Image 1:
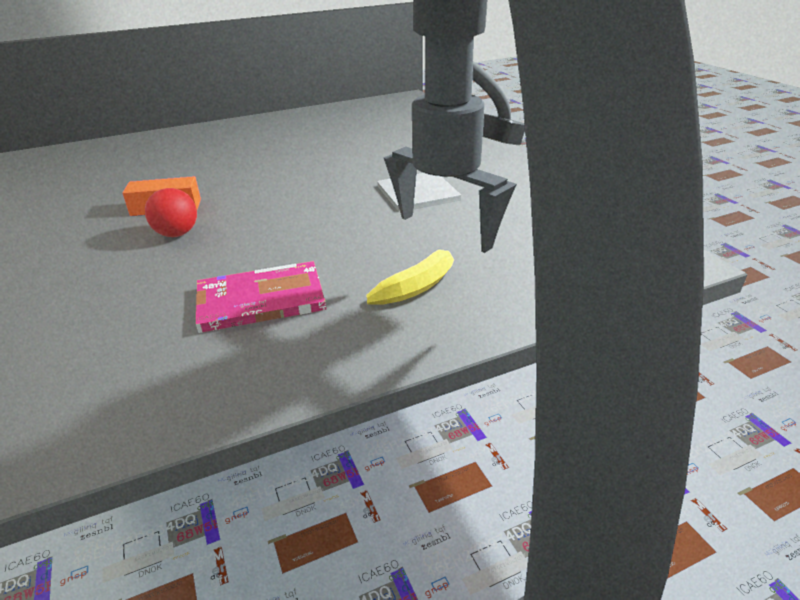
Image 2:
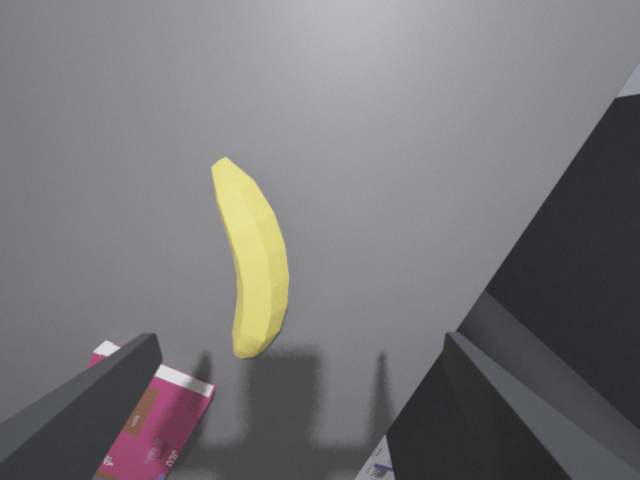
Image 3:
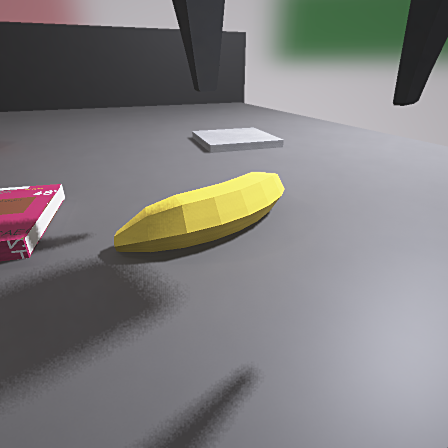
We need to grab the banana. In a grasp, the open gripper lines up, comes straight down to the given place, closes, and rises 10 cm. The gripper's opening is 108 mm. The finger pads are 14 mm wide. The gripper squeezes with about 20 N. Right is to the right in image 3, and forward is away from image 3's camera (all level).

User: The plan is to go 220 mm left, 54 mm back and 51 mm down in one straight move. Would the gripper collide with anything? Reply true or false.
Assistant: false
